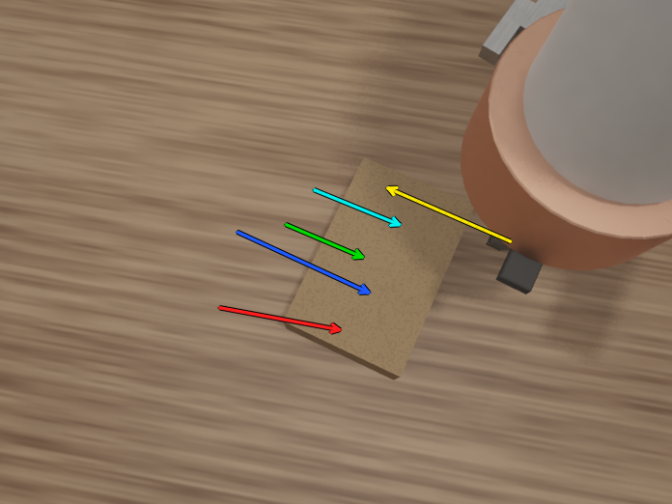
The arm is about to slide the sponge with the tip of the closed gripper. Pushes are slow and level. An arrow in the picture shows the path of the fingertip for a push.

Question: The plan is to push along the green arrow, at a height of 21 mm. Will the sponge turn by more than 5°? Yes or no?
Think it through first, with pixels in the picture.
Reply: The push goes from (286, 224) to (362, 257).
In the picture, it goes mostly right.
The center of mass is at (378, 268). Projected to the push's height, it's at (380, 264).
The push's line passes through the center of mass.
Pushing right, through the center of mass, slides it with almost no turn.
Answer: No
